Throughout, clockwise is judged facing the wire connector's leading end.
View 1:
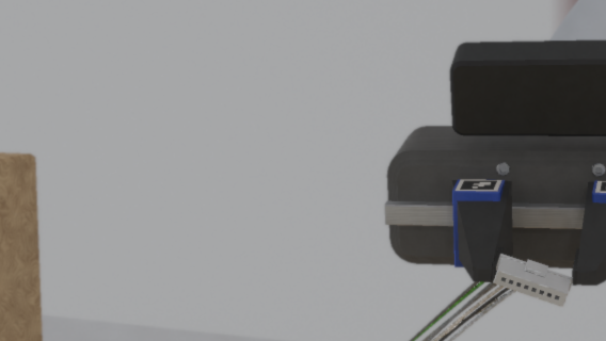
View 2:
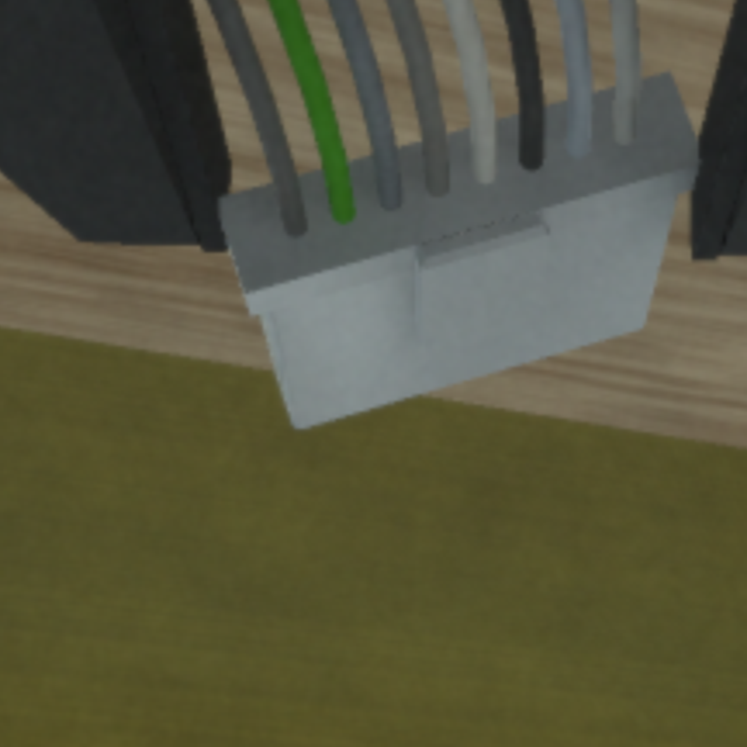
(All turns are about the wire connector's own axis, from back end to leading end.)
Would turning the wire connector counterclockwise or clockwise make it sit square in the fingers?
Counterclockwise
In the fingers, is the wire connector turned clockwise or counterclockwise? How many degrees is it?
19° clockwise
